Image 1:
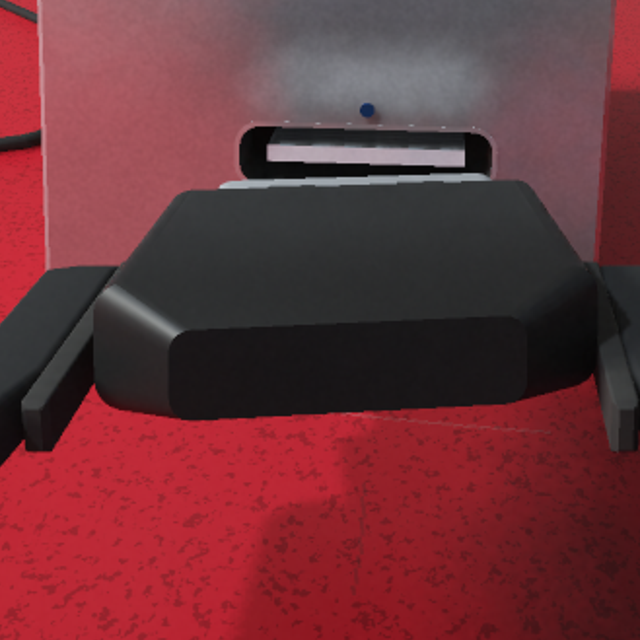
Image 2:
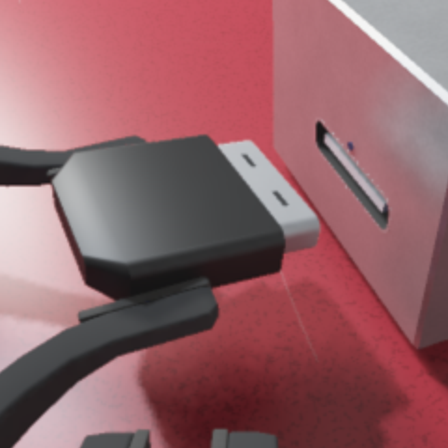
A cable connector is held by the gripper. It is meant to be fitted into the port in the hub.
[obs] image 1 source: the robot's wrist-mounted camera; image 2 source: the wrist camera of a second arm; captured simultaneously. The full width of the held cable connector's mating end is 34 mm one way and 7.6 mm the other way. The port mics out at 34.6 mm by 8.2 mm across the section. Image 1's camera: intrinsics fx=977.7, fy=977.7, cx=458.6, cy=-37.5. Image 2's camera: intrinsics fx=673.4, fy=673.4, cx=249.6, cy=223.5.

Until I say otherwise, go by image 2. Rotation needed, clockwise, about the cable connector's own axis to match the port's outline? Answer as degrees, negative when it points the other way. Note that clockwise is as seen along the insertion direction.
+2
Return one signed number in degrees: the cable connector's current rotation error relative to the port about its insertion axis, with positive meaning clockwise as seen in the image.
-2
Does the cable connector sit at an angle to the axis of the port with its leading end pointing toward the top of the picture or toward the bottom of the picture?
Down
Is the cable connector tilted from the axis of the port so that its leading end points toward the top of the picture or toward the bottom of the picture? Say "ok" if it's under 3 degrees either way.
Down
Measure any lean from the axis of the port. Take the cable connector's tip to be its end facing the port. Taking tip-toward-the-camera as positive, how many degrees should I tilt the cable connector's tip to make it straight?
9 degrees
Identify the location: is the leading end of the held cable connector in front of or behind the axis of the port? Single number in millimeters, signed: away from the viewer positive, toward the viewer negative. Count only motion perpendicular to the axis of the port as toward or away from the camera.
0.0
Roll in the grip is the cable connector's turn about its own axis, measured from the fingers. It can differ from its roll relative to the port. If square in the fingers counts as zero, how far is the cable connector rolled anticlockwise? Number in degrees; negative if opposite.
+1
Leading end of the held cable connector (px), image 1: (356, 207)
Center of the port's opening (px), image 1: (366, 158)
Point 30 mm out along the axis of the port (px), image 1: (346, 260)
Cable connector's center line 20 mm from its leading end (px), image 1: (354, 260)
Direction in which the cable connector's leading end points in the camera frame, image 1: [-0.09, -0.02, 1.00]
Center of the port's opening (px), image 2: (349, 171)
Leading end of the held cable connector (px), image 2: (280, 190)
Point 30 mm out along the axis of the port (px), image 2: (219, 206)
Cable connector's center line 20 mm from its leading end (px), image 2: (192, 206)
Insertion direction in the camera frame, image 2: [0.93, -0.26, 0.25]
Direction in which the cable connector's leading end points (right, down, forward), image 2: [0.90, -0.18, 0.39]
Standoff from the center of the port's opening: 16.4 mm
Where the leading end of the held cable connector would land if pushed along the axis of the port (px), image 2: (349, 171)
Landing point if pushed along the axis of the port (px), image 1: (366, 158)
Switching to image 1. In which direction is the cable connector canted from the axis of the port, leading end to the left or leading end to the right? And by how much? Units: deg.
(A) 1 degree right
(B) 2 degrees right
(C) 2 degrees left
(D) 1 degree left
C
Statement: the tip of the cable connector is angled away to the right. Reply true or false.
false
